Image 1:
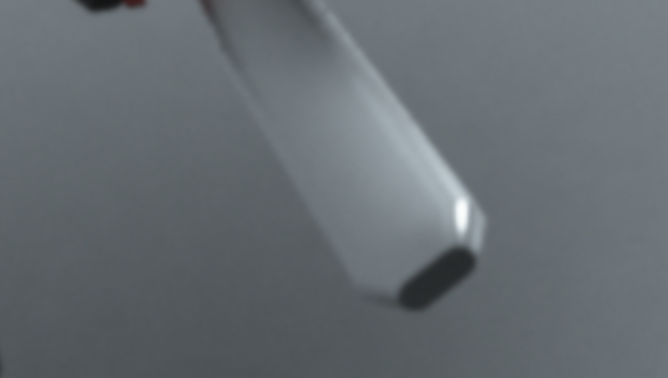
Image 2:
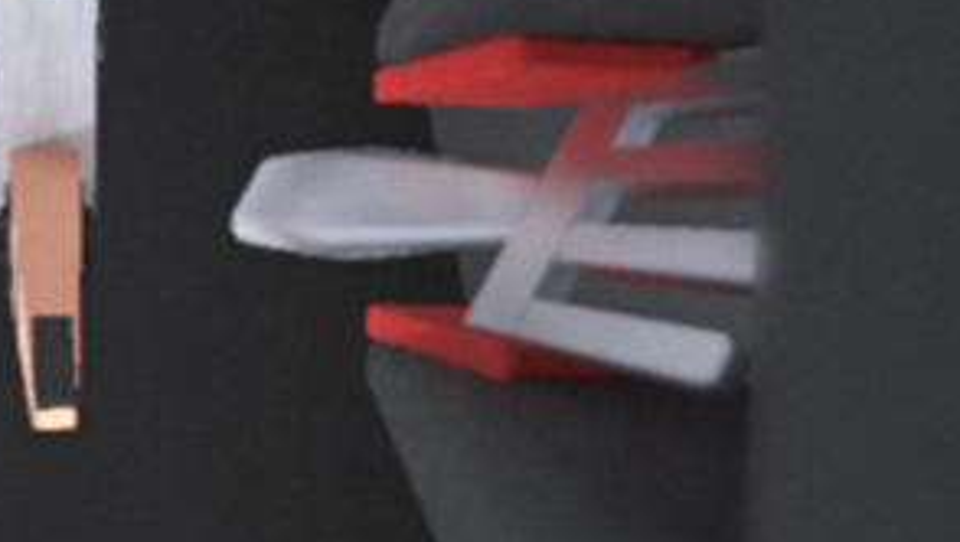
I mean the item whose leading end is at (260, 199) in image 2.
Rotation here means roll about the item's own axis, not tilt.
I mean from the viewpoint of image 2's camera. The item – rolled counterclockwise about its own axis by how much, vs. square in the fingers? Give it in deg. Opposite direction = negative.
-28

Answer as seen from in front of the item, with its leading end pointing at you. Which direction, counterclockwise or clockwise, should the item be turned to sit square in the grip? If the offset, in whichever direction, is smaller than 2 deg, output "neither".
Clockwise
